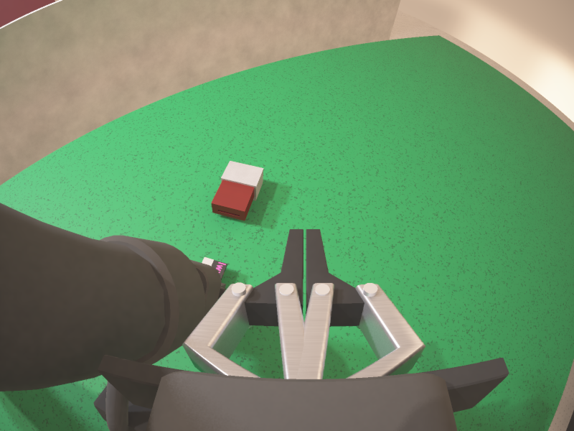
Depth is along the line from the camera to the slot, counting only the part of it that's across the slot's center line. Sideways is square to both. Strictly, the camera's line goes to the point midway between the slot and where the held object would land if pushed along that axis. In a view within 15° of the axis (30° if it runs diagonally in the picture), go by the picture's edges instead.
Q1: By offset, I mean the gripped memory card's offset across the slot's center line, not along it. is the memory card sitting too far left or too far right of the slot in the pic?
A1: too far right
